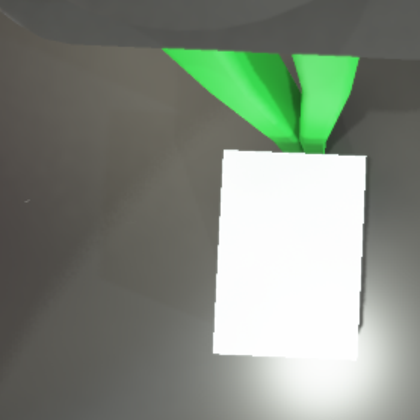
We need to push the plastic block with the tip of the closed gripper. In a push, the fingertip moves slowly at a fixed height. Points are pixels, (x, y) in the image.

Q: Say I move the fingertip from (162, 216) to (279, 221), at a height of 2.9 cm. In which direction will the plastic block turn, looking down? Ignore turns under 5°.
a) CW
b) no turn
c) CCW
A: a
